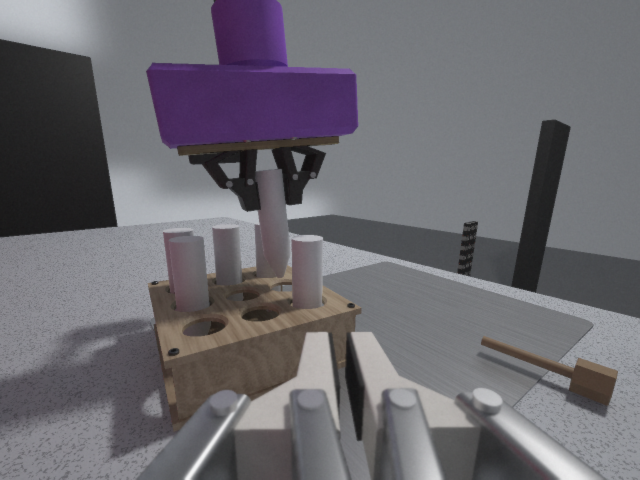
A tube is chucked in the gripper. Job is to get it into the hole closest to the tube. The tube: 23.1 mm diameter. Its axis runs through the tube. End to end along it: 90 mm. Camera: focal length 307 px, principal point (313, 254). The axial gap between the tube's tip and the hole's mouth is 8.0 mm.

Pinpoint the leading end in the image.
(280, 276)

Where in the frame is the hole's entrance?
(285, 285)

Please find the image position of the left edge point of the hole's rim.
(270, 285)

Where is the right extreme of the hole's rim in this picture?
(300, 284)

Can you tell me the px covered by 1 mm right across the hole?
1.1

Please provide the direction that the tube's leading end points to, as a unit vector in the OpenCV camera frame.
[0.09, 0.95, 0.30]

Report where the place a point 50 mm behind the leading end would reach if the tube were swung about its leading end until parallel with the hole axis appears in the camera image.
(279, 219)

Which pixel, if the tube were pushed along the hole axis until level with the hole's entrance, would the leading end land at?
(280, 285)

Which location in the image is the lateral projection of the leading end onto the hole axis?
(285, 276)

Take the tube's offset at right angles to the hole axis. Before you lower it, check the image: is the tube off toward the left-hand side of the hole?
Yes

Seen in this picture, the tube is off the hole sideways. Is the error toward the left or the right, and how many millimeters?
Toward the left, 4.2 mm

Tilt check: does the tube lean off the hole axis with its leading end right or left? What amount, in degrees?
right, 6°

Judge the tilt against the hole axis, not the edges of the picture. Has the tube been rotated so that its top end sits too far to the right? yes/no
no

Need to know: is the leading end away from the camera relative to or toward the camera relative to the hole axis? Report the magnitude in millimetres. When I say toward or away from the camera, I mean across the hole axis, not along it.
Can't tell exactly from this view: probably between 4.0 mm toward and 7.0 mm away. A closer look or another angle would help.

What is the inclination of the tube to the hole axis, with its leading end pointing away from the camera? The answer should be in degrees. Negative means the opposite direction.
2

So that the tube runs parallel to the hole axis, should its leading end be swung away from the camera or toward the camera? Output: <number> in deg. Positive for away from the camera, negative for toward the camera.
-2

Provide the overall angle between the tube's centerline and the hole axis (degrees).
6°
